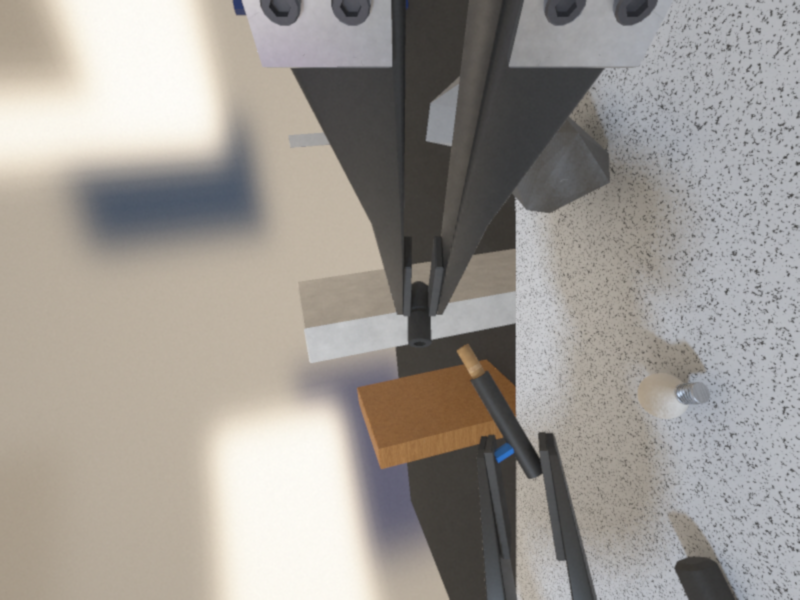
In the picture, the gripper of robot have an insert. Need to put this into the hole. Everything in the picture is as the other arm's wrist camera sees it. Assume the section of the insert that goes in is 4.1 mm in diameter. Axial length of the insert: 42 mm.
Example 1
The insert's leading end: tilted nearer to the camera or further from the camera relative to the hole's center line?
nearer
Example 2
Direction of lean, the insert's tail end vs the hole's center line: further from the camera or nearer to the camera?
further
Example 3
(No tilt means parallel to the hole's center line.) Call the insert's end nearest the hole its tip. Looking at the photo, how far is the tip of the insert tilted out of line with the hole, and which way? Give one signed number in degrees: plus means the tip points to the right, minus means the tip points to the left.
-28.1°
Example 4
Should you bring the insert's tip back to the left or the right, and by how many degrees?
The right, 28.1°
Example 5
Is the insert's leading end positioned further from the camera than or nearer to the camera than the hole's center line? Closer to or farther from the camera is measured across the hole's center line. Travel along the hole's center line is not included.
nearer
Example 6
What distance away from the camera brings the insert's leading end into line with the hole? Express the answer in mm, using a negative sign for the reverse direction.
17.8
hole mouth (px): [419, 343]
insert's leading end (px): [462, 347]
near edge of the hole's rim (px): [419, 341]
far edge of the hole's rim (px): [420, 346]
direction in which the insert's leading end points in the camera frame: [-0.50, -0.86, 0.13]
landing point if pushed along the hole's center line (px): [460, 322]
